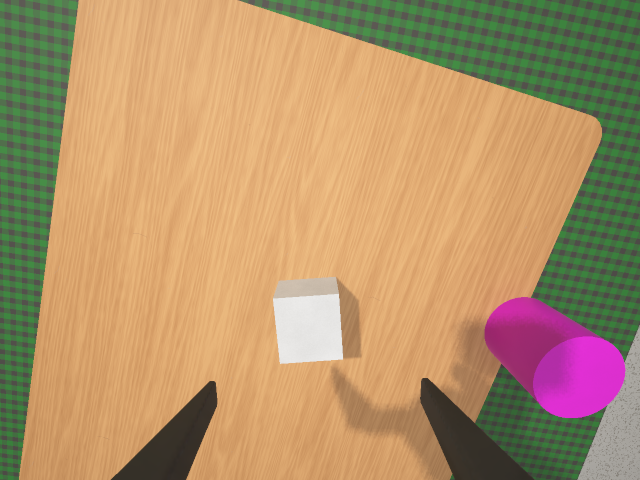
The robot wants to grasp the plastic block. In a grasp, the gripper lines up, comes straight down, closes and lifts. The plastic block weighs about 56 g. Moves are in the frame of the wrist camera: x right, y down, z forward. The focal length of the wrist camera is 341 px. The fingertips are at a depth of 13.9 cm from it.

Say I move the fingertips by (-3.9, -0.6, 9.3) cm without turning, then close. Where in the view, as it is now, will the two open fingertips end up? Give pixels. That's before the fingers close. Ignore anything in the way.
(201, 322) and (323, 320)

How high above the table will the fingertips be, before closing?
1.8 cm

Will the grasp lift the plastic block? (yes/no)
no

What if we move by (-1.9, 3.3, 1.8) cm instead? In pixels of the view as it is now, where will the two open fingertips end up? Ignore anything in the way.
(187, 447) and (368, 444)

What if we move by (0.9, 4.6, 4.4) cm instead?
(258, 442) and (413, 439)

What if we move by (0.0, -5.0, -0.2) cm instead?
(215, 268) and (422, 266)

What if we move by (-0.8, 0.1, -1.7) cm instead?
(180, 415) and (413, 411)

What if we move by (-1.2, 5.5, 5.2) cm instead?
(224, 449) and (372, 447)

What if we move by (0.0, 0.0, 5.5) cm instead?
(246, 349) and (392, 347)

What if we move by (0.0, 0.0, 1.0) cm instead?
(223, 382) and (414, 379)
